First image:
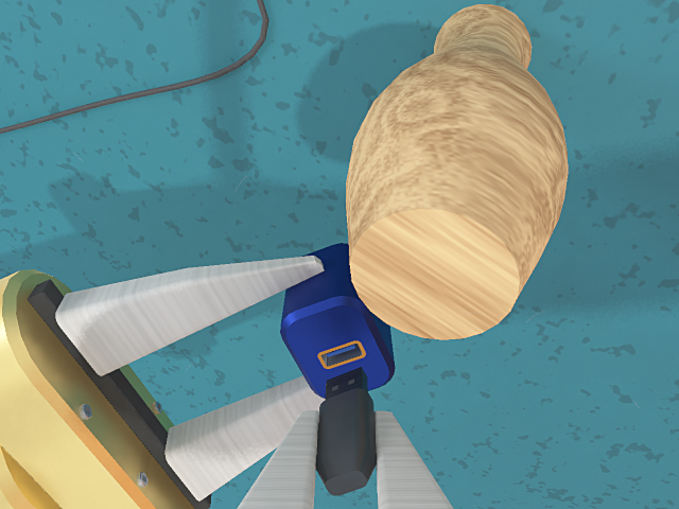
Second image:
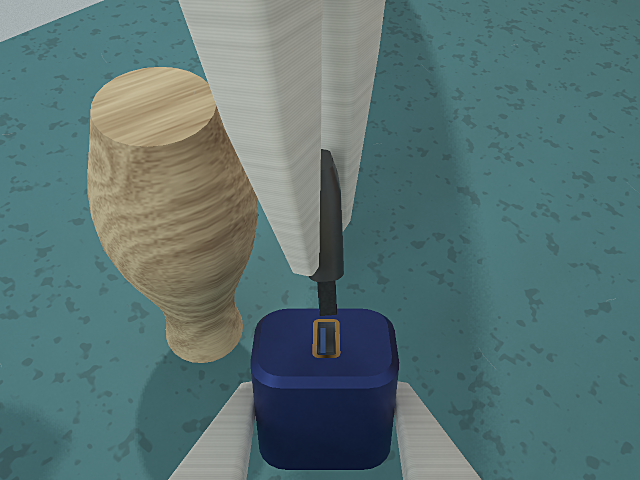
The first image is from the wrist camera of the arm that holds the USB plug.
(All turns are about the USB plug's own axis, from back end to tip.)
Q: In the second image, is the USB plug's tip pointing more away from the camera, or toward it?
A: away

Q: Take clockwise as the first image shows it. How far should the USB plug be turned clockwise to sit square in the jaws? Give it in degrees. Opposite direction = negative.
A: +26

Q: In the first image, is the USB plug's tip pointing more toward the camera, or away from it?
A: away
